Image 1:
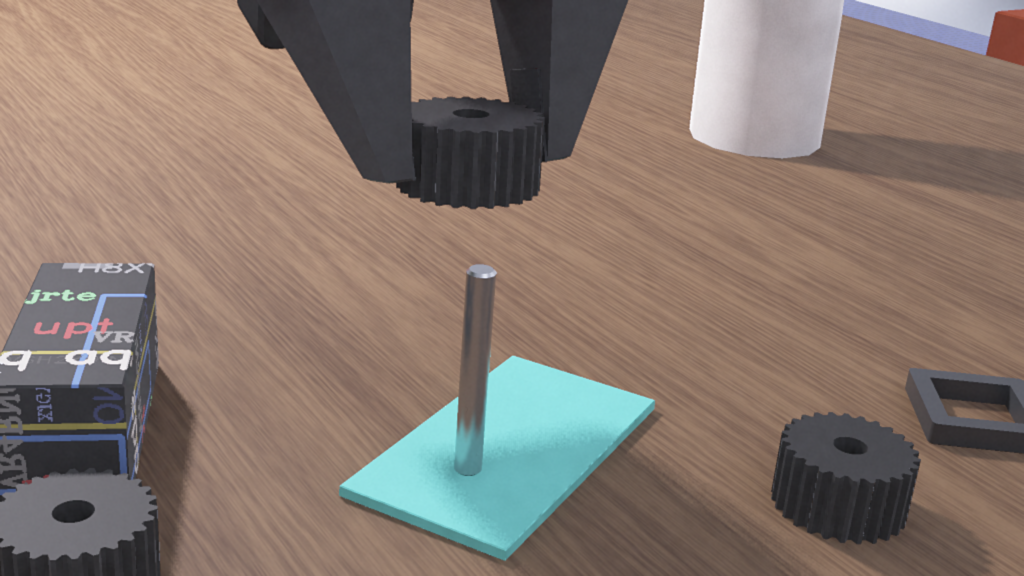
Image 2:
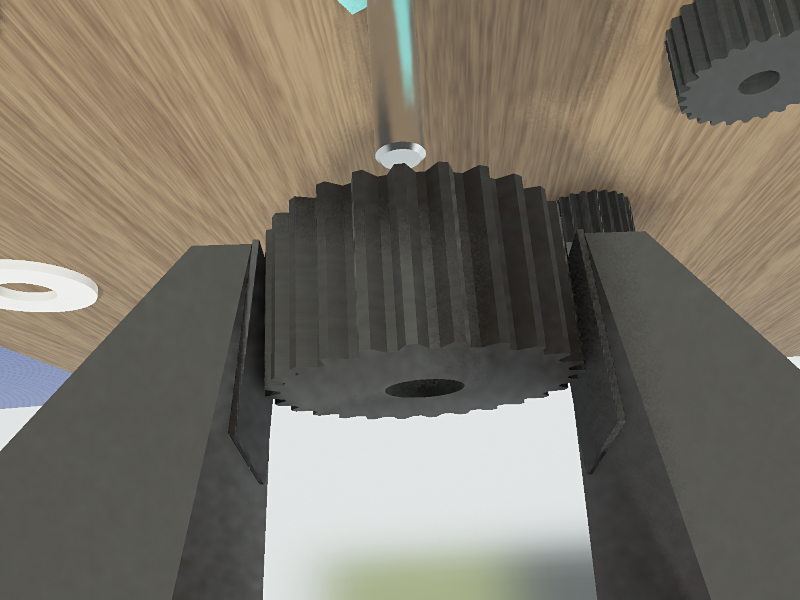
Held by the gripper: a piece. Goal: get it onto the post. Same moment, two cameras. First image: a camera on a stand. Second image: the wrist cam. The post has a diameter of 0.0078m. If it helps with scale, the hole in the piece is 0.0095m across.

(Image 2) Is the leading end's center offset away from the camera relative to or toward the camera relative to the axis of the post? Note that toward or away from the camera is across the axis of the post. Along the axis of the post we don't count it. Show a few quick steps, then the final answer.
Image 2: leading end at [413, 241], post at [400, 159]
Image 1: leading end at [467, 186], post at [481, 269]
Let g be the gap along the axis, d the offset away from image 2's camera, and s the offset to the right in image 2
s ≈ 1.0 mm
In image 2 it looks 10.3 mm out along the axis: 0.86 g + 0.5 d = 10.3
In image 1 it looks 21.1 mm out along the axis: 0.92 g - 0.33 d + 0.2 s = 21.1
Solving: g = 18.6 mm, d = -11.4 mm
Answer: toward
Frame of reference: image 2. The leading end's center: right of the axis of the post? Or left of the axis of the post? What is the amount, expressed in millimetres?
1.0 mm right
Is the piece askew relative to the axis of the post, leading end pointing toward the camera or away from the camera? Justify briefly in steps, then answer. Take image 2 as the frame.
If it were straight, the piece would be seen about 67° from end-on
It's seen about 65° from end-on
Its back end leans 67 - 65 = 2° toward the camera, so its leading end points away from the camera
Answer: away
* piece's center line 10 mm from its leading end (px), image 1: [469, 149]
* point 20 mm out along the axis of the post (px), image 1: [486, 195]
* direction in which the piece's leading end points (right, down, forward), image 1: [-0.06, 0.93, 0.37]
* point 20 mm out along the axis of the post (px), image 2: [409, 282]
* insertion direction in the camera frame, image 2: [-0.06, -0.95, 0.31]
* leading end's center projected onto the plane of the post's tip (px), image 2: [404, 116]
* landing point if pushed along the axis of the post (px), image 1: [463, 252]
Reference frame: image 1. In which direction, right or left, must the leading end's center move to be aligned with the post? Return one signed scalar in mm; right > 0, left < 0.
4.9
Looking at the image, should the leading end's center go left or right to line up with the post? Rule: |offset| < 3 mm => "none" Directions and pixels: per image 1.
right
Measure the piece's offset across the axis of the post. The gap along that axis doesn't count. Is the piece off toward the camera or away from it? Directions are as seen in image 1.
away
